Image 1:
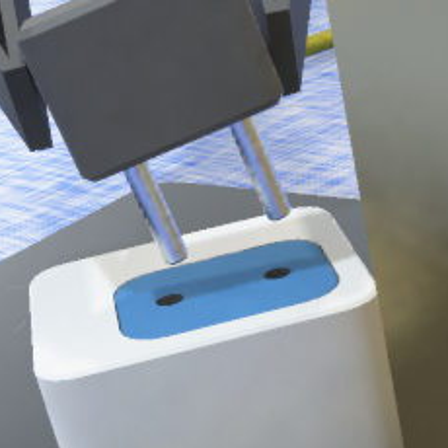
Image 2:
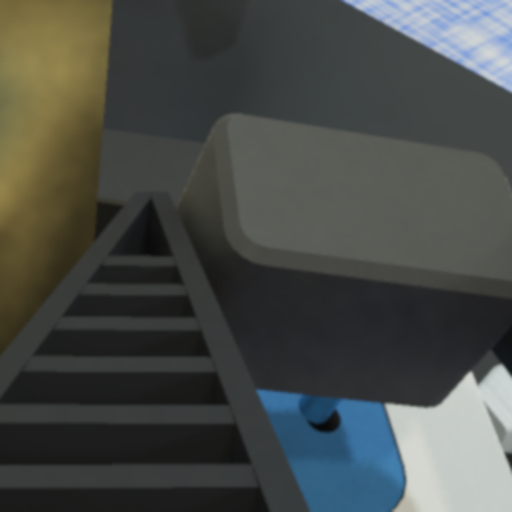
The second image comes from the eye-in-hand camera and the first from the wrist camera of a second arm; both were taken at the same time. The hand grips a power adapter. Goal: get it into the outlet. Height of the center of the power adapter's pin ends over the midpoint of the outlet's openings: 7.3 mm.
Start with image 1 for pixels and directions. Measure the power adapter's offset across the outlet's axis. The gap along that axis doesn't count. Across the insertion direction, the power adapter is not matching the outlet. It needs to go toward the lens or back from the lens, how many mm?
Toward the lens, 2 mm.
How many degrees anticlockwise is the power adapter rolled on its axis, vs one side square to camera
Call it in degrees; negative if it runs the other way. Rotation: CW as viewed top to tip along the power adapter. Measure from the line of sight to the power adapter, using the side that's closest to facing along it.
-2
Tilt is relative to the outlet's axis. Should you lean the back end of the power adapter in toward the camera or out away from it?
toward
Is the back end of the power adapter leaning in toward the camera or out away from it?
away
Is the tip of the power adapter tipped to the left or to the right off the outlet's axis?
Right
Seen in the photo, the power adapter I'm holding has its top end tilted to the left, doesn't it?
Yes
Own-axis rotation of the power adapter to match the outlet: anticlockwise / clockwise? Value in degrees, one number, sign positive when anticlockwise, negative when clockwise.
2
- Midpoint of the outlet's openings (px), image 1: [223, 286]
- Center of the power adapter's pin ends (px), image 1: [229, 238]
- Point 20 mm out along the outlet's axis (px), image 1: [197, 174]
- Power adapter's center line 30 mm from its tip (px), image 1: [154, 68]
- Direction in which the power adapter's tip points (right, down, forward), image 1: [0.35, 0.82, 0.46]
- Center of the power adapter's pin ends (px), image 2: [245, 402]
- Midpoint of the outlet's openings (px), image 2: [256, 419]
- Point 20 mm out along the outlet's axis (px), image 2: [278, 327]
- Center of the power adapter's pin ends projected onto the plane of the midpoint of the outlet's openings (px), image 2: [237, 434]
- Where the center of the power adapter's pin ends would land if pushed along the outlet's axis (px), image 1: [238, 278]
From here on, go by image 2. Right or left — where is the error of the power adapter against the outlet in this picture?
Left
